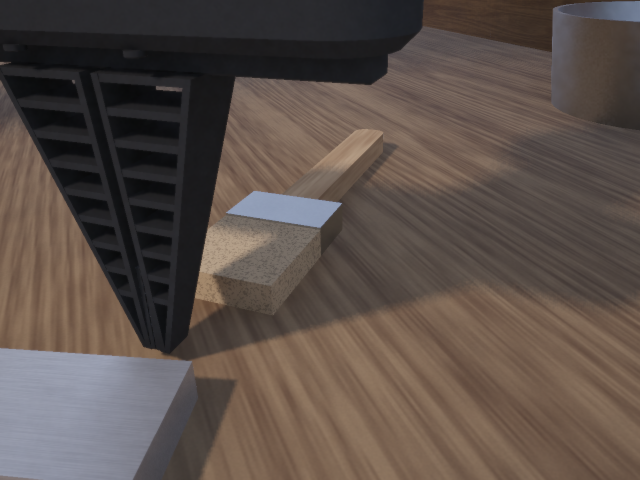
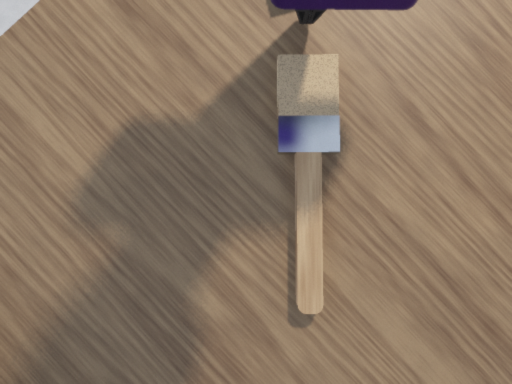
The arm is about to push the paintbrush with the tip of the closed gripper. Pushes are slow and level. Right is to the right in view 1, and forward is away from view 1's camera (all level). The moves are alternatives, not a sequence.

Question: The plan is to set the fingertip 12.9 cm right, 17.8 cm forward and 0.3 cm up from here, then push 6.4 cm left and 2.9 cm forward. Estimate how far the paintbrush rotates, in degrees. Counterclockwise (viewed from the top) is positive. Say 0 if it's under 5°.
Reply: 13

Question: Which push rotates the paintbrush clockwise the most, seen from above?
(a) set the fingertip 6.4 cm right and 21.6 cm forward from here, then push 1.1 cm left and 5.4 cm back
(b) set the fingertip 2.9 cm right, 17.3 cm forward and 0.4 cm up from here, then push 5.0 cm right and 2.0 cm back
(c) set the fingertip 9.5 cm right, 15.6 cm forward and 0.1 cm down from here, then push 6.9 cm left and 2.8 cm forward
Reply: (b)

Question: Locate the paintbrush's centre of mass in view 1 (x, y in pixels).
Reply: (300, 207)
